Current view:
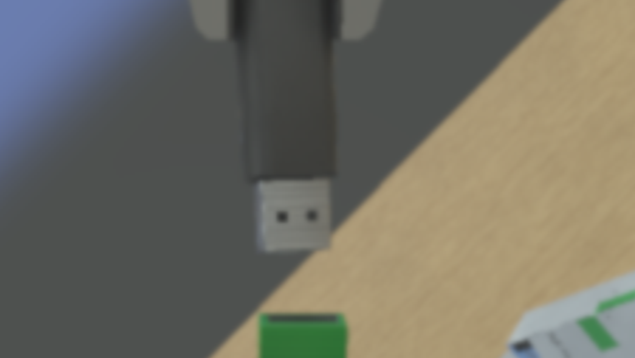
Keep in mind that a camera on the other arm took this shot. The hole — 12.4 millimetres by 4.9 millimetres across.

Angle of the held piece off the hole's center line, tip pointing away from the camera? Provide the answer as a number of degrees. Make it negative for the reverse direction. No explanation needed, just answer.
-16
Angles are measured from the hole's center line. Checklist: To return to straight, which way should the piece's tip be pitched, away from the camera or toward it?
The tip should be pitched 16° away from the camera.
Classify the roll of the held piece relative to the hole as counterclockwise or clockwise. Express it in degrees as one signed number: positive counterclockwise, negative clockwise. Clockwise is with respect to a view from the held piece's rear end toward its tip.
15
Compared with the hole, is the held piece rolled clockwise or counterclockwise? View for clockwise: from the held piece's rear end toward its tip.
counterclockwise
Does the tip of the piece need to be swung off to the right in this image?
No.
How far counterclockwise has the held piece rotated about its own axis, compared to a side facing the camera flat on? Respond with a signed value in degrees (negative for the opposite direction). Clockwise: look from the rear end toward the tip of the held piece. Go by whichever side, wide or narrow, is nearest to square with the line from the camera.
19
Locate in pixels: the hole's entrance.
(303, 318)
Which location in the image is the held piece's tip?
(294, 251)
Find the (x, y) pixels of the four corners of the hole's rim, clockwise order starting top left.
(266, 314), (337, 314), (339, 323), (268, 323)
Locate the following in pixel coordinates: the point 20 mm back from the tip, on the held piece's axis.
(288, 132)
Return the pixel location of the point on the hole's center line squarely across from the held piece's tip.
(305, 251)
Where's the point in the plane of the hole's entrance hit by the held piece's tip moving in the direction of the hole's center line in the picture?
(292, 318)
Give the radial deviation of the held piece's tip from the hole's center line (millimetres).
1.8
